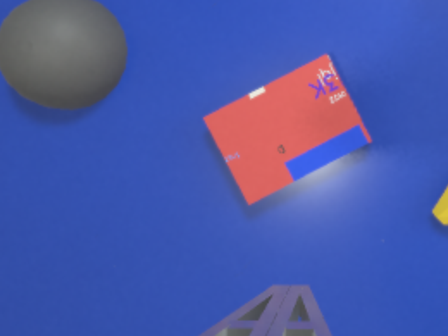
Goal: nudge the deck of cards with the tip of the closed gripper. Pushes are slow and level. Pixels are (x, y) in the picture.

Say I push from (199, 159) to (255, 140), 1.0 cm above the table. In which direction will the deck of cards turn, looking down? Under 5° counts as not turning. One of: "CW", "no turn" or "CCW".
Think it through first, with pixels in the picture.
In the picture, it goes mostly right.
The center of mass is at (289, 128).
The push's line passes through the center of mass.
Pushing right, through the center of mass, slides it with almost no turn.
Answer: no turn
